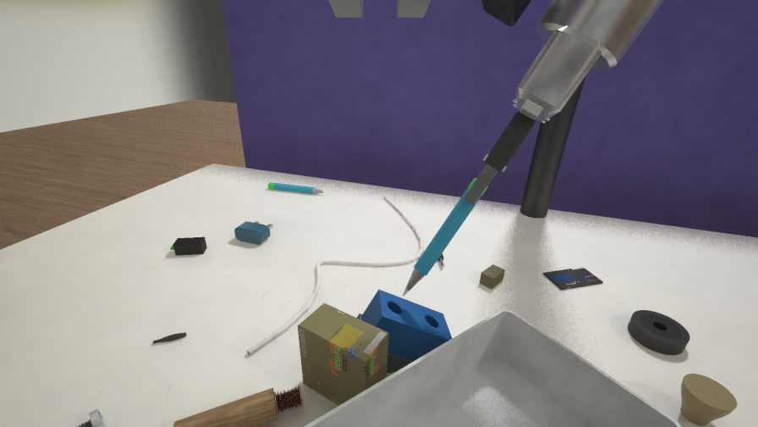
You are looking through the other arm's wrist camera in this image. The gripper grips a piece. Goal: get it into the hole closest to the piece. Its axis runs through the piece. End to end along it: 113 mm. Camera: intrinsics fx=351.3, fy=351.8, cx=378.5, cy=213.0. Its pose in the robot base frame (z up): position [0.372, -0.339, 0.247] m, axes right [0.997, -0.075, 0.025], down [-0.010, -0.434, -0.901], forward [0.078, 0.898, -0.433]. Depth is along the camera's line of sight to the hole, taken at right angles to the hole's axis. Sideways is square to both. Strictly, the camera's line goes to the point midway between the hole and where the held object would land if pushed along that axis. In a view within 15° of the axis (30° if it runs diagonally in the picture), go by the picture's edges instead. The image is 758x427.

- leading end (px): (403, 295)
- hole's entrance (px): (395, 307)
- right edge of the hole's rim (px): (401, 312)
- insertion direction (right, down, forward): [-0.47, 0.81, 0.35]
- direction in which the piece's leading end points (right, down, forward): [-0.55, 0.83, 0.11]
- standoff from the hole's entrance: 9.3 mm
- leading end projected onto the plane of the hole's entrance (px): (397, 303)
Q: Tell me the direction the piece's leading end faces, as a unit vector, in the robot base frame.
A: [-0.55, -0.22, -0.81]
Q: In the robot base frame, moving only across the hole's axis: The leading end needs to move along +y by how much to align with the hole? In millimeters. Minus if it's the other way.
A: -6.1
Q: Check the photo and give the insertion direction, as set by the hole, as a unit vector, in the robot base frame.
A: [-0.45, -0.01, -0.89]
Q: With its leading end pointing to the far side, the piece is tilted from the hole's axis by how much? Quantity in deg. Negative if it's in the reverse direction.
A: -14.2
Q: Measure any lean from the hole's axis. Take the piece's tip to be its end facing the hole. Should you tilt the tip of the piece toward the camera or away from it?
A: away
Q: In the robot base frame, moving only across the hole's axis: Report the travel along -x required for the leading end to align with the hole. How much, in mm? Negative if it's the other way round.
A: 2.9
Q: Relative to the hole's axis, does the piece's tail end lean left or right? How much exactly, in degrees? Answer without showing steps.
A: 0.5 deg right
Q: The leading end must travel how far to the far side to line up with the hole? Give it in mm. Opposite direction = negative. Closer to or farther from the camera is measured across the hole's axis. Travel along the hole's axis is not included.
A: -6.9
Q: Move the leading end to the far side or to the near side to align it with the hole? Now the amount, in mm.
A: 6.9 mm to the near side
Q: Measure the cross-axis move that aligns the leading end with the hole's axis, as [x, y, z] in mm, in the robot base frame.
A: [-2.9, -6.1, 1.5]
